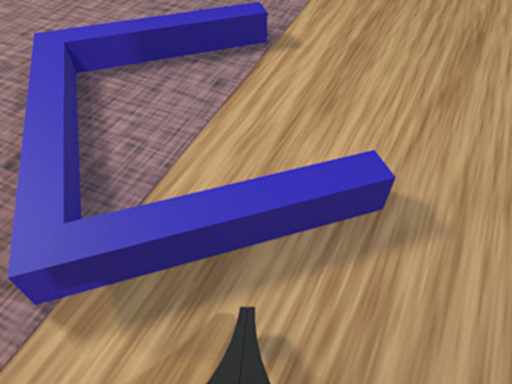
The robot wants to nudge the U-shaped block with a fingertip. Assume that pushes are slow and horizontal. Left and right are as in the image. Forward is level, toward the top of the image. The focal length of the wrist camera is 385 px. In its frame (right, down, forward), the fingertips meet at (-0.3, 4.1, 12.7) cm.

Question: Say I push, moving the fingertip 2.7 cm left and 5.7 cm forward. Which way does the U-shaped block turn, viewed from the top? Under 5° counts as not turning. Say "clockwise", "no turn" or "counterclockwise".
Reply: no turn

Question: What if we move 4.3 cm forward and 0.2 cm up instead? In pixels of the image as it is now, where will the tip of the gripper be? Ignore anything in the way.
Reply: (249, 210)
